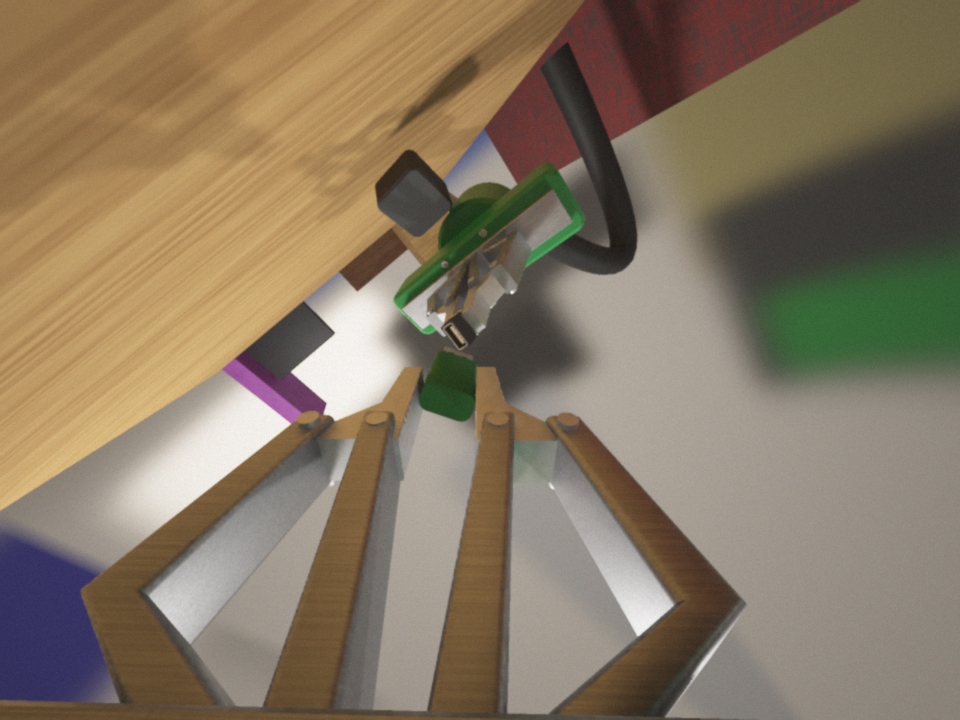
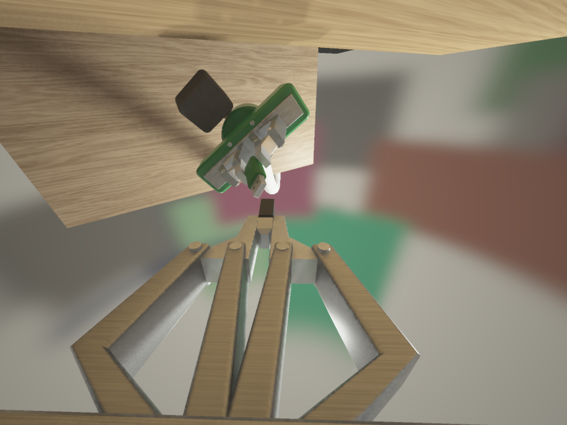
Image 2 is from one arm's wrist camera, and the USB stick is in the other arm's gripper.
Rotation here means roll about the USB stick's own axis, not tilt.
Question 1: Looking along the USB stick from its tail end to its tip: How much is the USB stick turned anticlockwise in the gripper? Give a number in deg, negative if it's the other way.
-20
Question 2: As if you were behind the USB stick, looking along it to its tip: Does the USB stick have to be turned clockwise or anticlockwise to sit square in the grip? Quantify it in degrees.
anticlockwise, 20°
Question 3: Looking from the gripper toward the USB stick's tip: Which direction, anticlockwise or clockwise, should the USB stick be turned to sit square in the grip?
anticlockwise
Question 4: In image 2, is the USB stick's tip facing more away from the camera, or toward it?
toward
